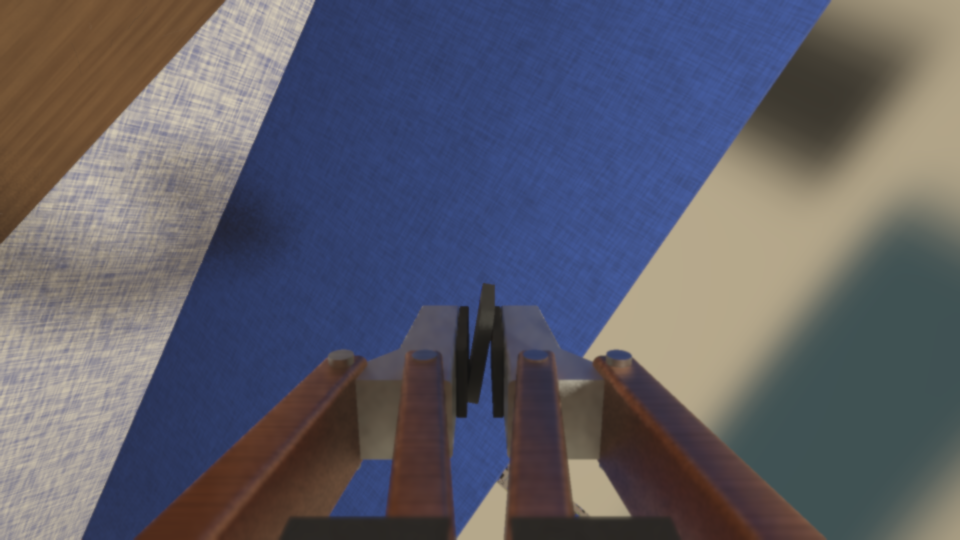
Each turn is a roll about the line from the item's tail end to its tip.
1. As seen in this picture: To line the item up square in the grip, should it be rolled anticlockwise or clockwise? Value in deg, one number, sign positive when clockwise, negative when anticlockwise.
-9
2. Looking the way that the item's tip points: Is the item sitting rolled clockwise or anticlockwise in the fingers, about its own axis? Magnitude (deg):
clockwise, 9°
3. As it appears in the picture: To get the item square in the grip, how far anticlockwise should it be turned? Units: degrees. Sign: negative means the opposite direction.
9
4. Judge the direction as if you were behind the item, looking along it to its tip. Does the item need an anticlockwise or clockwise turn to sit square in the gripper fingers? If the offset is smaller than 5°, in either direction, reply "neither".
anticlockwise
